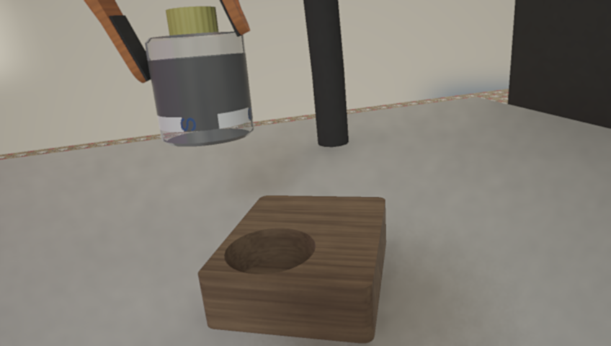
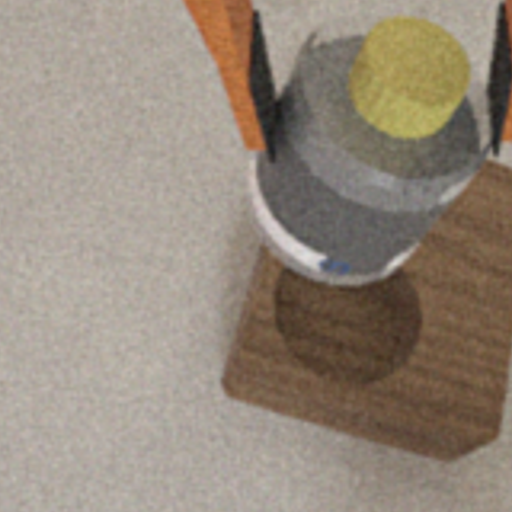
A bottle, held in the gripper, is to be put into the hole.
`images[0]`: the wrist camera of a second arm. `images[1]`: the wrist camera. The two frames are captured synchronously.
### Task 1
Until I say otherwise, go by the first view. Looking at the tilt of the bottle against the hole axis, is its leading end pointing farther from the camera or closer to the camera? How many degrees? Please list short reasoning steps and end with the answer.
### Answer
If it were straight, the bottle would be seen about 77° from end-on
It's seen about 79° from end-on
Its upper end leans 79 - 77 = 2° farther from the camera, so its leading end points closer to the camera
Answer: closer, 2°
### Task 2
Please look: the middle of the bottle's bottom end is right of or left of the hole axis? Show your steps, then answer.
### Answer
Leading end at (209, 136), hole at (270, 248)
Gap along the axis ≈ 66.5 mm
Pushed straight in, it lands at (227, 249)
Its miss has a component of 42.8 px left
Scale that way ≈ 1.79 px/mm
Offset = 42.8 / 1.79 = 23.9 mm
Answer: left
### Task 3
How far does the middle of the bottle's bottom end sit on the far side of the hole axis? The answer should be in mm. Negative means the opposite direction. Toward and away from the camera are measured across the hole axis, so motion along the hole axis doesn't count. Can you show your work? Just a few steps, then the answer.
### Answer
The first view: leading end at (209, 136), hole at (270, 248)
The second view: leading end at (332, 204), hole at (349, 309)
Let g be the gap along the axis, d the offset away from the first view's camera, and s the offset to the right in the first view
s ≈ -23.9 mm
In the first view it looks 61.1 mm out along the axis: 0.88 g + 0.48 d + 0.03 s = 61.1
In the second view it looks -20.9 mm across the axis (right is positive): -0.76 d + 0.65 s = -20.9
Solving: g = 66.4 mm, d = 7.1 mm
Answer: 7.1
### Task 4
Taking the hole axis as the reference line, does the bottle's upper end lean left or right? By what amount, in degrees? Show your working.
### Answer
Leading end at (209, 136)
50 mm back along its center line: (194, 36)
If it were straight, that would be at (193, 36)
The difference has a component of 1.5 px right
At about 2.11 px/mm, that's 1.5 / 2.11 = 0.7 mm
Its upper end leans asin(0.7 / 50) = 1° that way, so its leading end points left
Answer: right, 1°
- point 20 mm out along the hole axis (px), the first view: (266, 216)
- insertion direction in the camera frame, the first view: [0.08, 0.94, 0.33]
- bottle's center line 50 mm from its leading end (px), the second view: (398, 93)
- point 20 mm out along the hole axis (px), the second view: (368, 287)
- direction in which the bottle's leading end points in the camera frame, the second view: [-0.32, 0.51, 0.79]
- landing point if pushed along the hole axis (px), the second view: (275, 294)
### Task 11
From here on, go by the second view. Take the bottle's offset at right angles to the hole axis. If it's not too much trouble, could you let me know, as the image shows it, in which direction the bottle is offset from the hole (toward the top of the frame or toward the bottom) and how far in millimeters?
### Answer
Toward the top of the frame, 1.8 mm
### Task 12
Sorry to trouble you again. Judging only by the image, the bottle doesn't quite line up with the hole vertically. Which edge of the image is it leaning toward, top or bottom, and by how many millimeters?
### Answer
Top, 1.8 mm
